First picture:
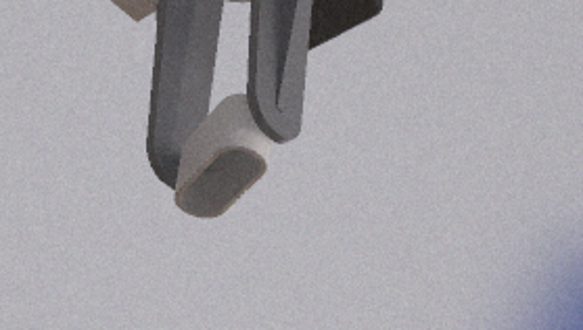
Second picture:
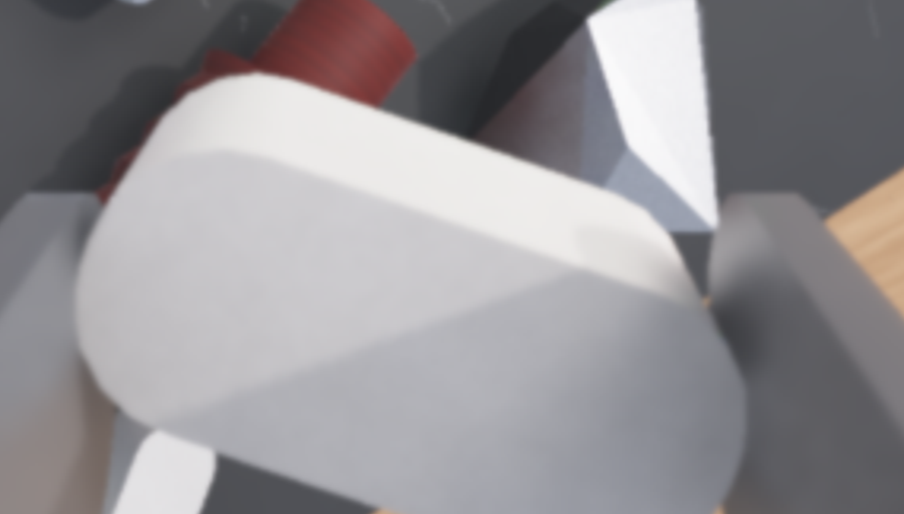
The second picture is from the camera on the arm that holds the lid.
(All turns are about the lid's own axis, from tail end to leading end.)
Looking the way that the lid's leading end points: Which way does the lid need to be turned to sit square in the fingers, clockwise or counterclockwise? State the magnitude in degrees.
20° counterclockwise
